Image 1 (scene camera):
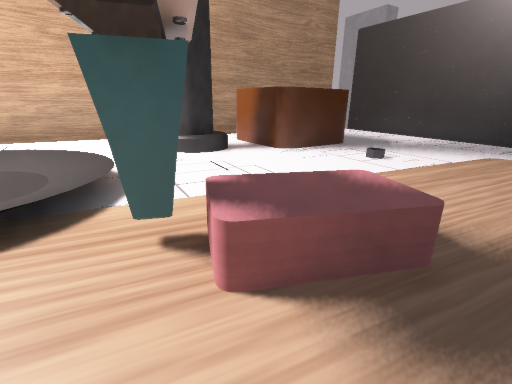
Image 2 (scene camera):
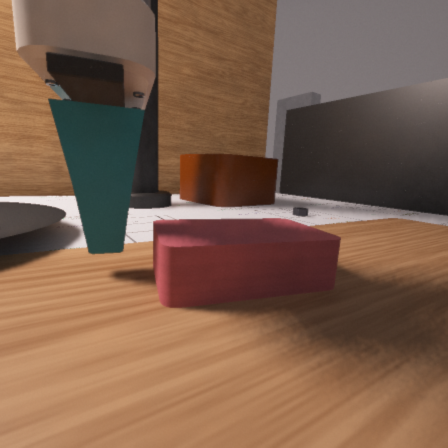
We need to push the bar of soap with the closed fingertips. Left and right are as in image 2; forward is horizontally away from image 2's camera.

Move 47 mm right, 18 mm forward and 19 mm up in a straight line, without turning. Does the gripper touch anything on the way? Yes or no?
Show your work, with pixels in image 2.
Path of the gripper's tip: (107, 251) to (197, 214)
Height above the table: 12 mm to 31 mm
After 16 mm, a finger hits the bar of soap at (154, 225).
Answer: Yes
